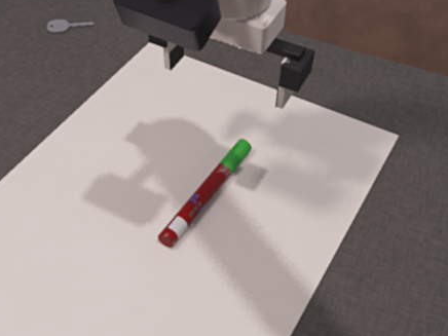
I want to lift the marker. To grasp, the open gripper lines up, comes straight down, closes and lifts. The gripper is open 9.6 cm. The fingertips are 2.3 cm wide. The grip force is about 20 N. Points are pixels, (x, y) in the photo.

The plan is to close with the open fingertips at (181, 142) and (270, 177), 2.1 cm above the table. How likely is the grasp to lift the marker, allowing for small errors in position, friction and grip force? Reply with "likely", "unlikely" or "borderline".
unlikely
